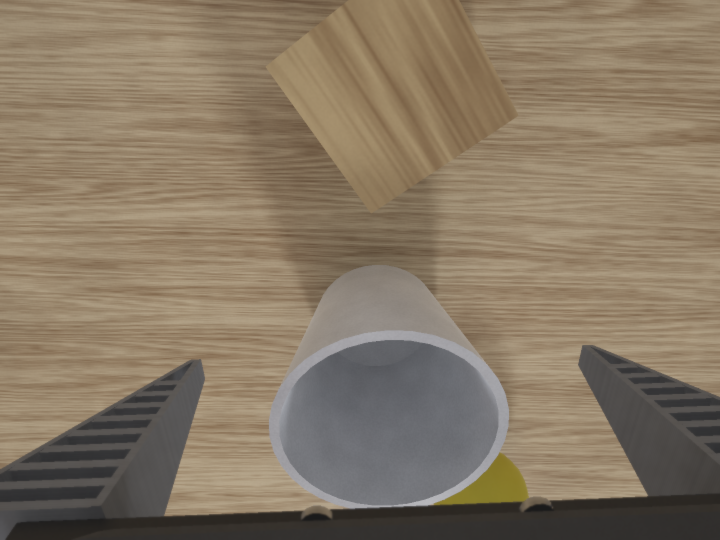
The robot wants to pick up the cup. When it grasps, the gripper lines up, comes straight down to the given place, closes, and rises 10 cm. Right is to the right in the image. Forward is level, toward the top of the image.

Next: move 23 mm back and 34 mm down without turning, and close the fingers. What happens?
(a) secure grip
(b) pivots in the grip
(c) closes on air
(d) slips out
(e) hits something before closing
a
